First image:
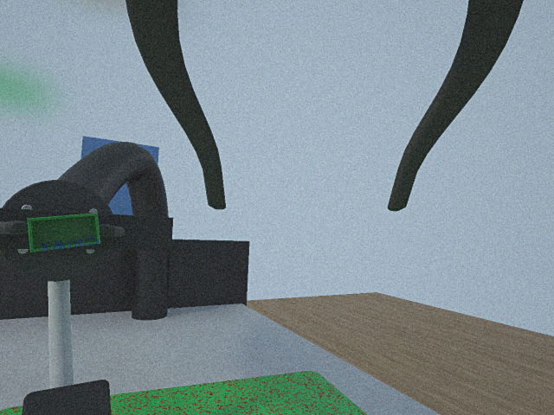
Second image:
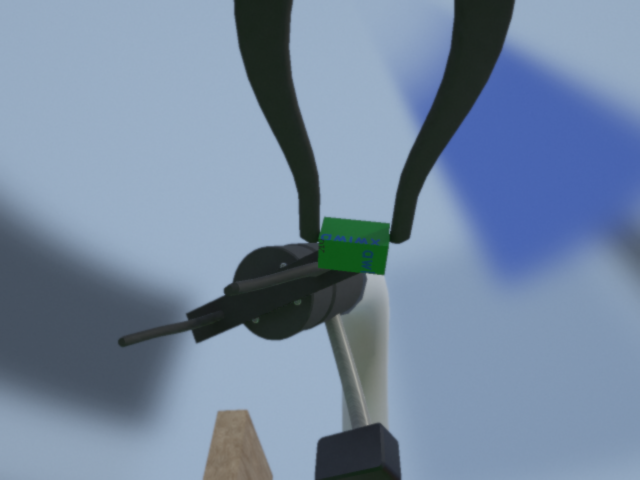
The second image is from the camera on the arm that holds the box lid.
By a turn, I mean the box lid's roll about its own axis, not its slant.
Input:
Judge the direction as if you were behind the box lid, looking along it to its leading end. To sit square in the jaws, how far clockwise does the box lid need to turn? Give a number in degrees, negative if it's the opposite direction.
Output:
-9

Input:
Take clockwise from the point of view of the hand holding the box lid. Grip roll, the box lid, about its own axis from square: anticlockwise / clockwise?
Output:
clockwise

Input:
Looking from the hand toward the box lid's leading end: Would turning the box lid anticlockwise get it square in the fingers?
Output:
yes
